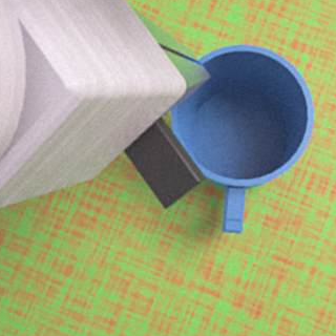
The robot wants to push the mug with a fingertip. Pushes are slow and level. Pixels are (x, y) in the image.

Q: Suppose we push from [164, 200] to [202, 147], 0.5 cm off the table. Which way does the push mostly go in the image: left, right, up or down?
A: up

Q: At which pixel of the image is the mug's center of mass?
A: [239, 137]

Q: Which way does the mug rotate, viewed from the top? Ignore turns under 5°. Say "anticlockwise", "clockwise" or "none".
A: clockwise
